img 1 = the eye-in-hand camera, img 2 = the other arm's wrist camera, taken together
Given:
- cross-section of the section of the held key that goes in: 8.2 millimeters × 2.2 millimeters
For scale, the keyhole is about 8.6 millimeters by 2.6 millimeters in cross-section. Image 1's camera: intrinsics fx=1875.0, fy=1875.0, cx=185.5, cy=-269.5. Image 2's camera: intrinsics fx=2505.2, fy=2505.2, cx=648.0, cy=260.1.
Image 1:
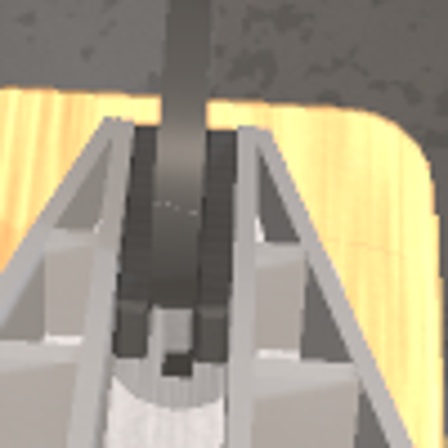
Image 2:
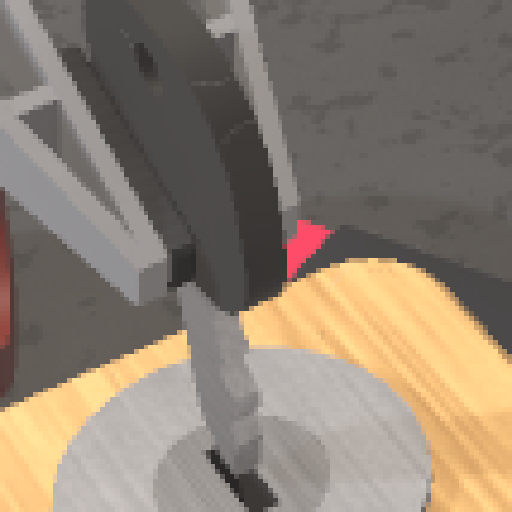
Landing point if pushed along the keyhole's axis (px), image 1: (178, 329)
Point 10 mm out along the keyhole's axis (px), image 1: (181, 279)
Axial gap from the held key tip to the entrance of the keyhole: 1.8 mm
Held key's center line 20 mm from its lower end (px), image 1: (182, 213)
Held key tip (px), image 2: (240, 462)
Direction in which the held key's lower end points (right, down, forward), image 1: [-0.02, 0.66, 0.75]

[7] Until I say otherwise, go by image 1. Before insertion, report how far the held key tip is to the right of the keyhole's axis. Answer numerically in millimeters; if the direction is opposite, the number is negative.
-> -0.1
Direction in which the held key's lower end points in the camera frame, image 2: [0.01, 0.74, 0.67]
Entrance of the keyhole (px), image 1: (179, 329)
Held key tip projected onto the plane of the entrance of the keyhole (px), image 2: (243, 477)

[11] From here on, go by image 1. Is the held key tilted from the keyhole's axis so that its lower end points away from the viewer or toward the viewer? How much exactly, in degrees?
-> 0 deg
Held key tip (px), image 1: (178, 320)
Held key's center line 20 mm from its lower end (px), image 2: (208, 278)
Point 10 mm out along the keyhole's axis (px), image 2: (226, 390)
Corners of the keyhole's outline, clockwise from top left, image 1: (168, 282), (197, 284), (191, 378), (161, 376)
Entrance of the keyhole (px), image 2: (242, 478)

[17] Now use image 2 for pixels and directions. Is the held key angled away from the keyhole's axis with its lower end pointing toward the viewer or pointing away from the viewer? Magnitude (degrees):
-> 0 deg
